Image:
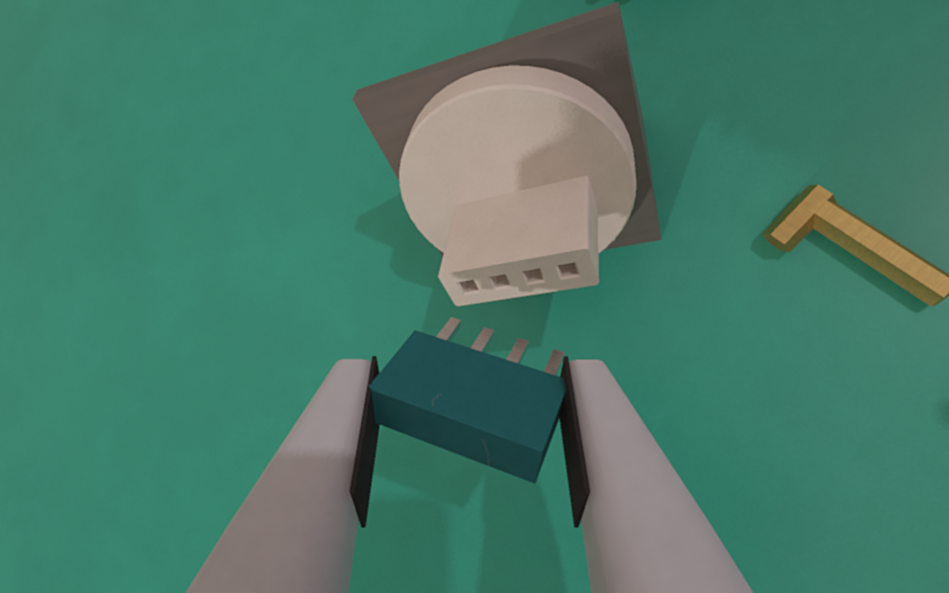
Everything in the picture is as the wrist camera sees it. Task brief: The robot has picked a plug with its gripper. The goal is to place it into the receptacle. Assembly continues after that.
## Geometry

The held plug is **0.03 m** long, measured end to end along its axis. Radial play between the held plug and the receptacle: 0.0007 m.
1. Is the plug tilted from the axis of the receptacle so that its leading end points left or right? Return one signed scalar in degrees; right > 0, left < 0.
15
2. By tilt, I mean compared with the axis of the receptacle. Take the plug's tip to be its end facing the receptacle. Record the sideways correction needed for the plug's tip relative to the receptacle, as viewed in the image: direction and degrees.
Left, 15°
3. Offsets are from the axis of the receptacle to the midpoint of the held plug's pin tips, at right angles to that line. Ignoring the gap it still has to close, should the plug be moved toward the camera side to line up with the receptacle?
Yes
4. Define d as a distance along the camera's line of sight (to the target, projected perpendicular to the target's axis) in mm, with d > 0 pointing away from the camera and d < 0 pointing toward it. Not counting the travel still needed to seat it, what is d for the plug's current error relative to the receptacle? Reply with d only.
4.5
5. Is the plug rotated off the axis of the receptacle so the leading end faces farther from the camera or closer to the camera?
farther
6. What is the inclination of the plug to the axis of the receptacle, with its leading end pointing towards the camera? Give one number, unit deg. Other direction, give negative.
-15
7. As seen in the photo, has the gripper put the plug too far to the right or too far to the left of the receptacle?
It has put it too far to the left.
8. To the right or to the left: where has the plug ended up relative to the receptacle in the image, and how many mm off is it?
To the left, 0.9 mm
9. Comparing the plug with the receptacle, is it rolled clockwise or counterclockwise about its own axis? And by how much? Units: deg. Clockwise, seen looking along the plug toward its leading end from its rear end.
clockwise, 22°
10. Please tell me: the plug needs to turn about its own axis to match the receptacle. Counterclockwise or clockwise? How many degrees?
counterclockwise, 22°
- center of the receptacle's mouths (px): (516, 279)
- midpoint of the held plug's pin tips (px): (505, 338)
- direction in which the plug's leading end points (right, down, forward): [0.37, -0.51, 0.77]
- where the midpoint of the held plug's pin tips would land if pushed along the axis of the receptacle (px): (511, 292)
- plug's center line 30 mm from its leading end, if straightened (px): (489, 467)
